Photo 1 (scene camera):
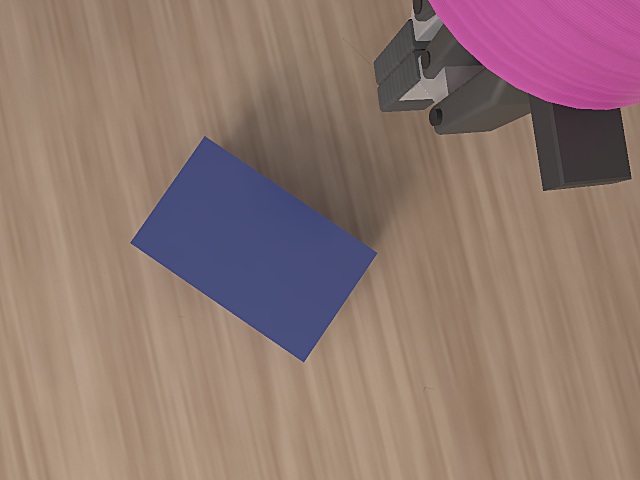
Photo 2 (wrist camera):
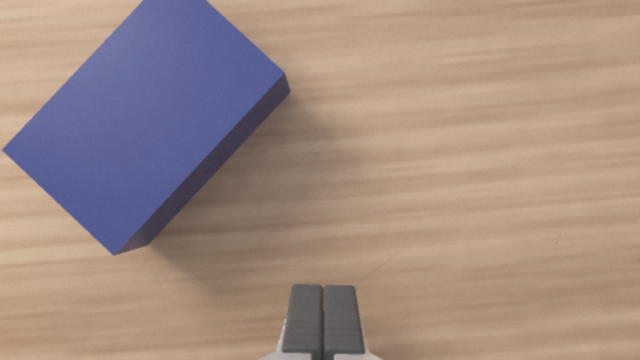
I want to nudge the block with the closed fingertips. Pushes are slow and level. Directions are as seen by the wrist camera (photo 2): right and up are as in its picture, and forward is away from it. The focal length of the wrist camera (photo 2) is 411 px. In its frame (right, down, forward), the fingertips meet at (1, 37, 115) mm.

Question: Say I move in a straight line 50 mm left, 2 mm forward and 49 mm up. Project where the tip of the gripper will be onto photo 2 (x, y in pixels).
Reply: (147, 137)

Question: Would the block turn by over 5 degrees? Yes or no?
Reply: Yes
